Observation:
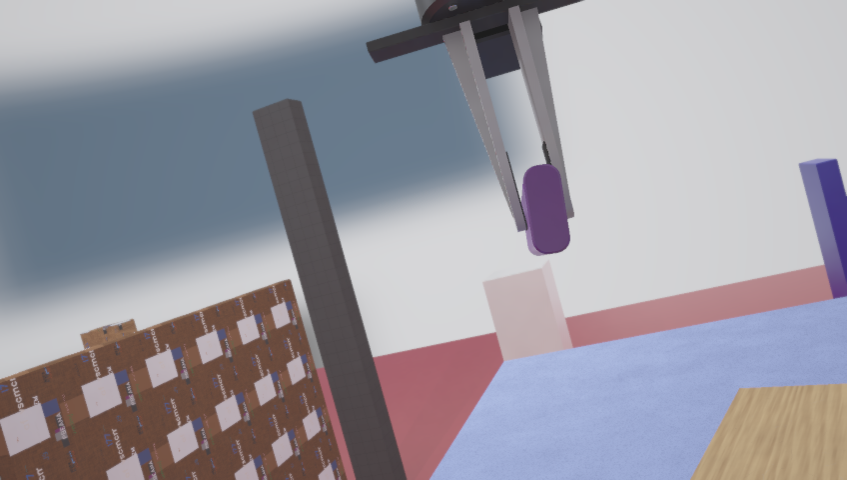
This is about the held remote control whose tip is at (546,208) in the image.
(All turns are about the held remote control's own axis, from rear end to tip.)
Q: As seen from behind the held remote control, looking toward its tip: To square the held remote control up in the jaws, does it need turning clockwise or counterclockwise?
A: Clockwise
